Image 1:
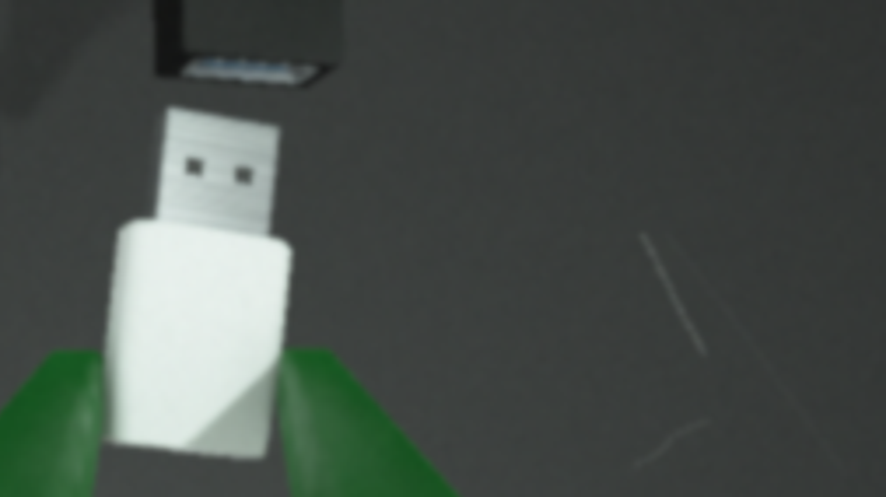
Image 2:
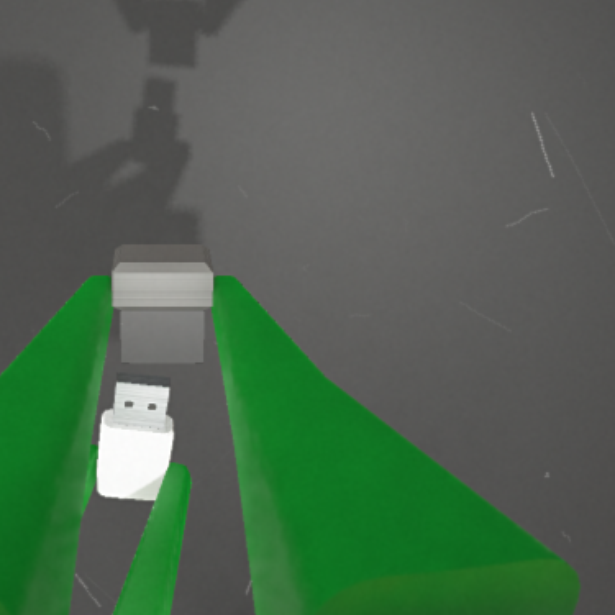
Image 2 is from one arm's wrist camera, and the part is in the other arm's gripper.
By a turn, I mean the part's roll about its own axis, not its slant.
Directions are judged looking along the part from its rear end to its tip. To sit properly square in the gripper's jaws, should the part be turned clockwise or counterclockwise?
Counterclockwise
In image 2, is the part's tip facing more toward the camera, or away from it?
Toward
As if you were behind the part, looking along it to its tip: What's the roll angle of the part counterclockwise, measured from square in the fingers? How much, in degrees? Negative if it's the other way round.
-18
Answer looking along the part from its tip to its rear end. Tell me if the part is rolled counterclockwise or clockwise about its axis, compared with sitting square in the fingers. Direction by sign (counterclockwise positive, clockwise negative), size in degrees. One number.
+18
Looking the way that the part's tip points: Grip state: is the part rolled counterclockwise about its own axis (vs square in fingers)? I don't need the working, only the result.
No
